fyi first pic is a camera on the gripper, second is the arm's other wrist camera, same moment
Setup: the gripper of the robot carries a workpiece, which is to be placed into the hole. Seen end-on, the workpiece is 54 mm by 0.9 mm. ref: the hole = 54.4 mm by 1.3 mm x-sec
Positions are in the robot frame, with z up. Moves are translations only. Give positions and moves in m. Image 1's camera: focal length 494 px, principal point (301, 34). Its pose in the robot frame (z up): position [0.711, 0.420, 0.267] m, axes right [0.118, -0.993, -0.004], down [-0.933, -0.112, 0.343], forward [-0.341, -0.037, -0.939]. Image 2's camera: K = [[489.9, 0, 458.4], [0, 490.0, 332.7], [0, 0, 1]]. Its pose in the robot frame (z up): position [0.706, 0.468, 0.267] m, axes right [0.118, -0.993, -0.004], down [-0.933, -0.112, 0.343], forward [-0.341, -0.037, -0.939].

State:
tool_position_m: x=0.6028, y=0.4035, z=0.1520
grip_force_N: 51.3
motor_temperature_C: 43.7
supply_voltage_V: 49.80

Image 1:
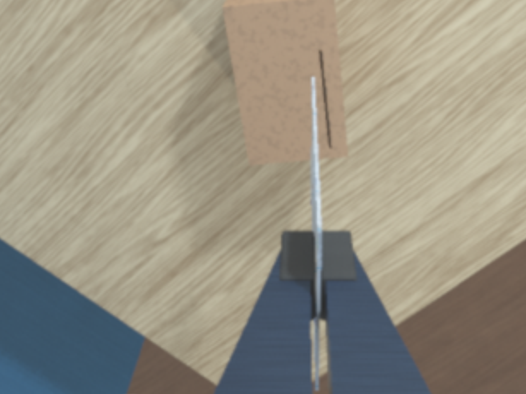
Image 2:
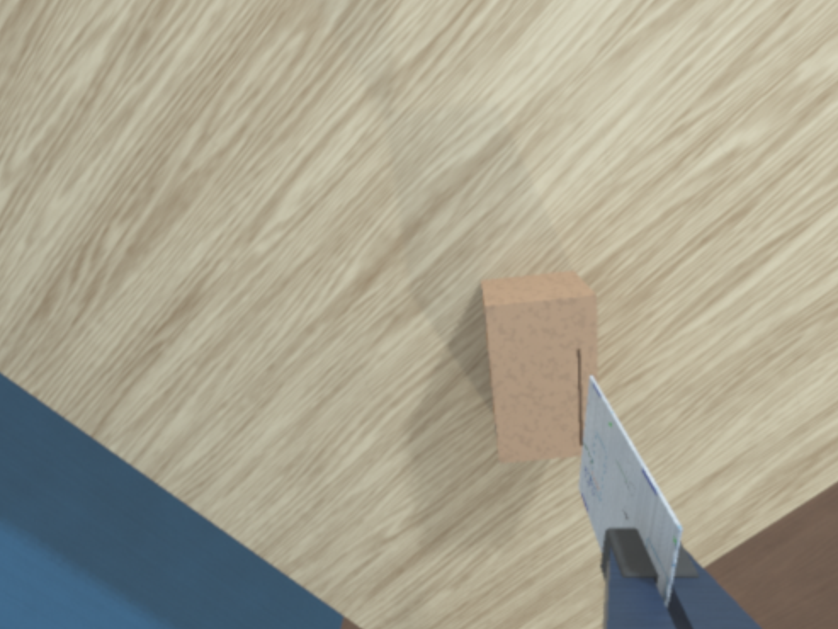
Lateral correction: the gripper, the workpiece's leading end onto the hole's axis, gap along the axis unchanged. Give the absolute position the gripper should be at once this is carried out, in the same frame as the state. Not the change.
x=0.5996, y=0.3961, z=0.1520
